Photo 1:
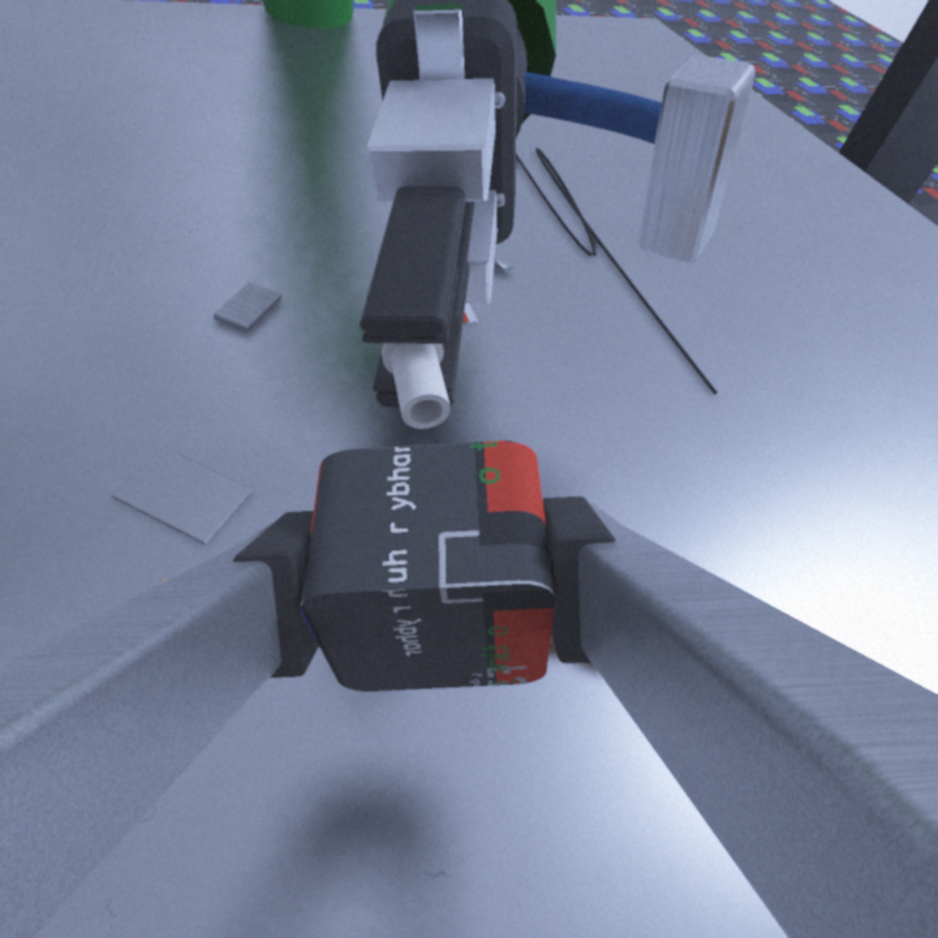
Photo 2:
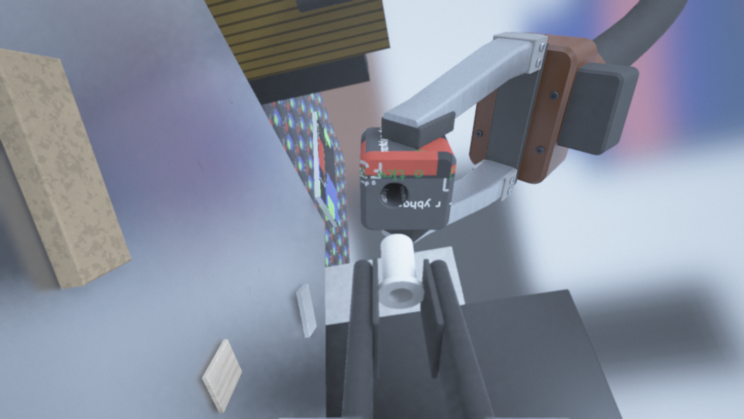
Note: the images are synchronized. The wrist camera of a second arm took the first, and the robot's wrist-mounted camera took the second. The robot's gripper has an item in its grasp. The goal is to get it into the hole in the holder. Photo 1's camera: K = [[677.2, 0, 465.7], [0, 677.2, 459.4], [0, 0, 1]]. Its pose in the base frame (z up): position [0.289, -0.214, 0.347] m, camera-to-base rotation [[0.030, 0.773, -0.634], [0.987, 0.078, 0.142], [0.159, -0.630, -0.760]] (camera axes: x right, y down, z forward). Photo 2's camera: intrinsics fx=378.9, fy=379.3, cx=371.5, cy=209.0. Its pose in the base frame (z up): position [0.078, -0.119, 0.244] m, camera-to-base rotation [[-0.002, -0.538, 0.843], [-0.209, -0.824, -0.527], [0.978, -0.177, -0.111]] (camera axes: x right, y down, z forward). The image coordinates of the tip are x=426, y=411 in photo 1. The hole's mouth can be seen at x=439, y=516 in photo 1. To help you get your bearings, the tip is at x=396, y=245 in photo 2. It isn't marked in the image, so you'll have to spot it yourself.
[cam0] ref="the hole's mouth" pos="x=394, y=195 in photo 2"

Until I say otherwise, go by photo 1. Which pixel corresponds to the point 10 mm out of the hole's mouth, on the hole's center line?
x=438, y=477

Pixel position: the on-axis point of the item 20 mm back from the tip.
x=412, y=353

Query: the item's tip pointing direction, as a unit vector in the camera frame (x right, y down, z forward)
[0.20, 0.76, -0.62]

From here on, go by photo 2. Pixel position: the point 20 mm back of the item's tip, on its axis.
x=400, y=292

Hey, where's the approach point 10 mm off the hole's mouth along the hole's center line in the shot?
x=395, y=208

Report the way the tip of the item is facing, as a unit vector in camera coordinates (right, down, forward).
[-0.01, -0.67, 0.74]

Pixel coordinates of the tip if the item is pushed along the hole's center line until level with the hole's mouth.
x=392, y=201

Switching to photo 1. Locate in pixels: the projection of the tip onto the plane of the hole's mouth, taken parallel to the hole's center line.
x=425, y=519

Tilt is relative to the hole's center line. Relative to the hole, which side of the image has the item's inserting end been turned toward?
Right

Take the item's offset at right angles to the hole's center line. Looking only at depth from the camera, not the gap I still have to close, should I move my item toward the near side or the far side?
Toward the near side.

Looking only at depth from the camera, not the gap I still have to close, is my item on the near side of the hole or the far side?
It's on the far side.

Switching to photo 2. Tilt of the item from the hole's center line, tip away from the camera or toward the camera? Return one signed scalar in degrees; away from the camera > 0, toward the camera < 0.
-10

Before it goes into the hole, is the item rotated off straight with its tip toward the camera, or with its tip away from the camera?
It's rotated with its tip toward the camera.
